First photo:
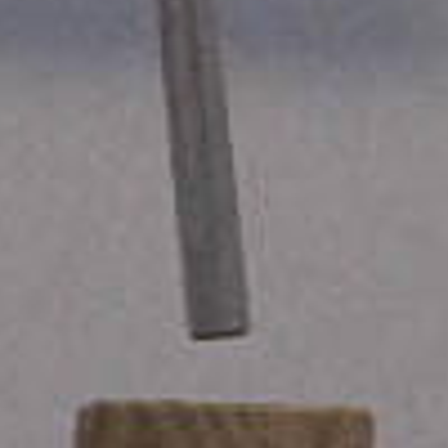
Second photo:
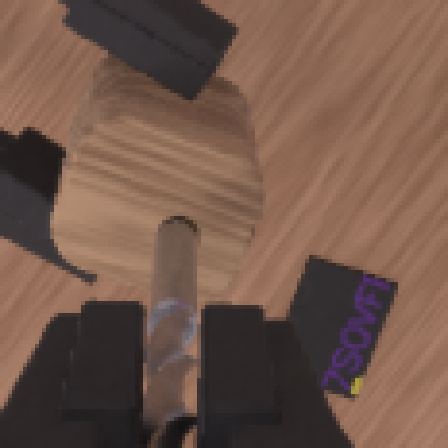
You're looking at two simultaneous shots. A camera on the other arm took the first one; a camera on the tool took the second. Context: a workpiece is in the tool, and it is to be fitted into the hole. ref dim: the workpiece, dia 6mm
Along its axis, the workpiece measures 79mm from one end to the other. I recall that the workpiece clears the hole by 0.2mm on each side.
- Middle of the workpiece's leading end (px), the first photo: (220, 338)
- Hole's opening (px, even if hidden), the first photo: (238, 409)
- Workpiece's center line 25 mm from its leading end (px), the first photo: (193, 75)
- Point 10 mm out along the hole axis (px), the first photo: (241, 300)
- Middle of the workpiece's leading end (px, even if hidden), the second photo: (175, 240)
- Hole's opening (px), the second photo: (178, 236)
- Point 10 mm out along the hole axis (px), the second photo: (178, 267)
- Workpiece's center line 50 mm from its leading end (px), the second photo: (170, 374)
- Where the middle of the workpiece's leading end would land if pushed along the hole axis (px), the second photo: (175, 221)
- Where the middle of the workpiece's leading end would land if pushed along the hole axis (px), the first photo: (218, 408)
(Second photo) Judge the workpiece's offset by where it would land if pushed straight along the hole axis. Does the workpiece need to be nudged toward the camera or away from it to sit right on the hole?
Away from it
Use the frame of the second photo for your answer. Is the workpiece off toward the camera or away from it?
toward
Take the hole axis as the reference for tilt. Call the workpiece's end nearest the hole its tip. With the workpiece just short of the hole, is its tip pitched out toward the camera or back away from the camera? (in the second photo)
Back away from the camera
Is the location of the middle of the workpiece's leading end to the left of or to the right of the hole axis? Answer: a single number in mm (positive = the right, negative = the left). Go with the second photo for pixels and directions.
0
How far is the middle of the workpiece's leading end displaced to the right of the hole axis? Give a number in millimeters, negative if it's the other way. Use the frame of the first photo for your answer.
-2
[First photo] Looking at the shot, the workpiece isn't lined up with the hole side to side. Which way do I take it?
Right
